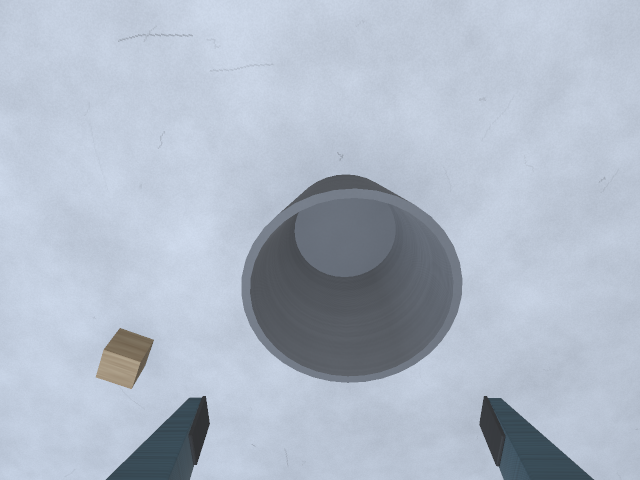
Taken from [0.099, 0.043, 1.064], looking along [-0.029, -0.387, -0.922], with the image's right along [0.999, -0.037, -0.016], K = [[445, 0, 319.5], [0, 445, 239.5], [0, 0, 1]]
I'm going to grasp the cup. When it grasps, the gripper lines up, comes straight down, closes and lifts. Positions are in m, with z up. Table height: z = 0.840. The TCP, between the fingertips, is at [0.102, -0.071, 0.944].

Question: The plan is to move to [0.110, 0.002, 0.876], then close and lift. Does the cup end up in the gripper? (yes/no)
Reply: no

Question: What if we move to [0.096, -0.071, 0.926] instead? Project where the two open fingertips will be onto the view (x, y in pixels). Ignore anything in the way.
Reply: [207, 374] and [452, 374]

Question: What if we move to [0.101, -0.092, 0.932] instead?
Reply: [221, 427] and [464, 427]

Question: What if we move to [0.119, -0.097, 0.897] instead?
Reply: [276, 377] and [480, 377]

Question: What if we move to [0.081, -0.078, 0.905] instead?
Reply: [187, 356] and [404, 356]
